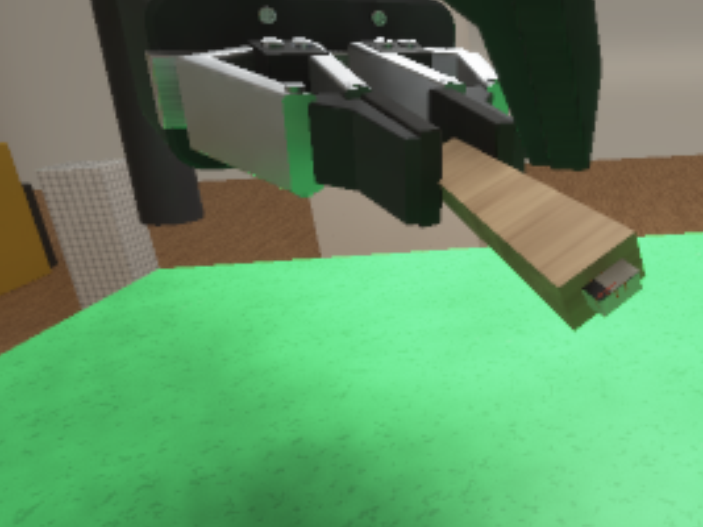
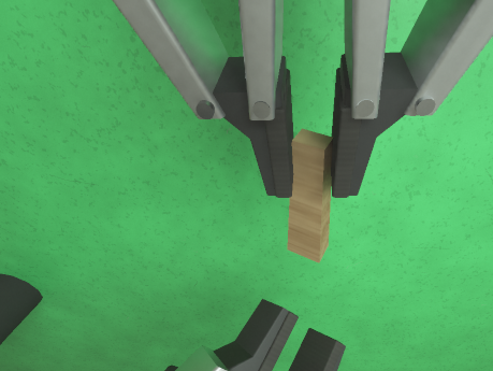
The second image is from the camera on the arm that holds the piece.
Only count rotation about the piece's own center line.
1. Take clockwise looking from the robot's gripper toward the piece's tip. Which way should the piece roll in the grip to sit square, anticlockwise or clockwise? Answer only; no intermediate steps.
anticlockwise
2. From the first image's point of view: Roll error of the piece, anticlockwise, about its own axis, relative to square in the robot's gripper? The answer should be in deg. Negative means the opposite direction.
24
